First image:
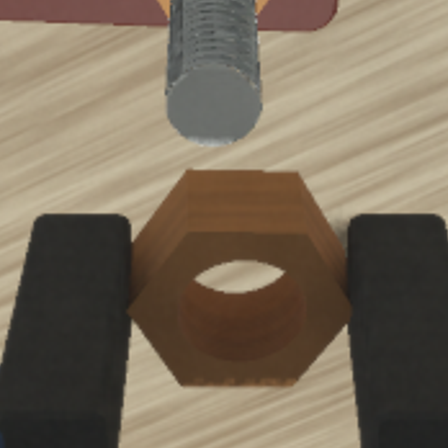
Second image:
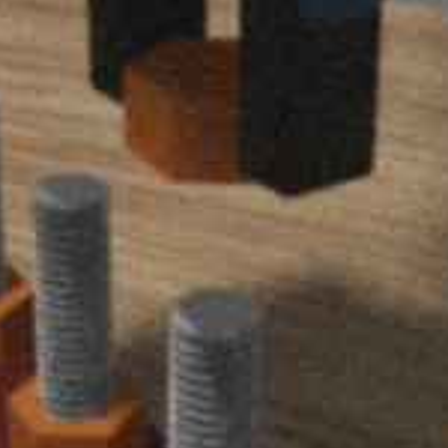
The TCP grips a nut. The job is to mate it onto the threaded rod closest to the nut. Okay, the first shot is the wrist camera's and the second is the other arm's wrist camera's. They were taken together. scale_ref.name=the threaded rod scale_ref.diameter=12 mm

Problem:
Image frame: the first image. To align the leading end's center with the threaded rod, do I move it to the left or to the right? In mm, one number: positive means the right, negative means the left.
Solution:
-2.4
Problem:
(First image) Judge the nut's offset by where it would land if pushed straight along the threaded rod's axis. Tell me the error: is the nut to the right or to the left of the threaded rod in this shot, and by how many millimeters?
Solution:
To the right, 2.4 millimeters
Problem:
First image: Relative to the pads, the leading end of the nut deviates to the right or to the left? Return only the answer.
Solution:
Left
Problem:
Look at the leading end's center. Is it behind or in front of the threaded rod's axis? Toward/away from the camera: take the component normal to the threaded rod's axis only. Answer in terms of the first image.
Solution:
Behind
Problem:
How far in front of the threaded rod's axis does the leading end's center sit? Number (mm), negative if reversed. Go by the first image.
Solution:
-1.8
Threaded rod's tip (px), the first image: (213,107)
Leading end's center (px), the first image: (237,245)
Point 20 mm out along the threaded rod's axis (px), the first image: (213,210)
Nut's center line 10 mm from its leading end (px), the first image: (241,311)
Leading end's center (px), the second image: (218,148)
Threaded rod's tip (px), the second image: (216,309)
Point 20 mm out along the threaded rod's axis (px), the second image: (218,165)
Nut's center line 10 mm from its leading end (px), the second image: (221,69)
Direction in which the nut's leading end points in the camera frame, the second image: [0.01, 0.90, 0.44]
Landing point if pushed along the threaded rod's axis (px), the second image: (215,321)
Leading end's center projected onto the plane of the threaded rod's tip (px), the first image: (233,120)
